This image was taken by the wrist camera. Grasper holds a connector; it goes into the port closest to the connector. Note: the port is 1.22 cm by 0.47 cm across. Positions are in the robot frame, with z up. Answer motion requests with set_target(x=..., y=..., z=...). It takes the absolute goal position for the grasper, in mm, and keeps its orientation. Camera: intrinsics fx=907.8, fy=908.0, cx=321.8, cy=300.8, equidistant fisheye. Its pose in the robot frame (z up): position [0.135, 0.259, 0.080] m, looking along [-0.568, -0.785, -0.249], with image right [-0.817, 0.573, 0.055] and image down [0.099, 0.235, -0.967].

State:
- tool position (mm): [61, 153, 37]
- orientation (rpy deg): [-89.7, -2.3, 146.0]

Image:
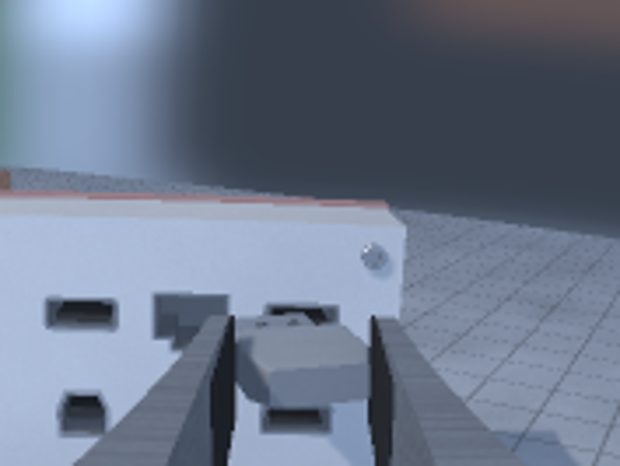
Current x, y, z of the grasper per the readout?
[61, 153, 37]
